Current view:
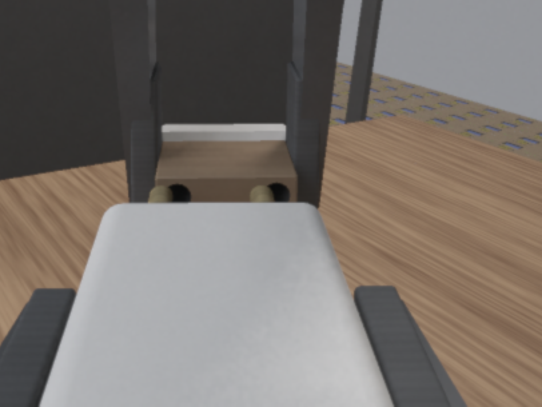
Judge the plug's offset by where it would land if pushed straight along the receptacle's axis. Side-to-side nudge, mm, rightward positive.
3 mm
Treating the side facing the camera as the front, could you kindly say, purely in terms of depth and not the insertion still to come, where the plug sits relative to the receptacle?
In front of it
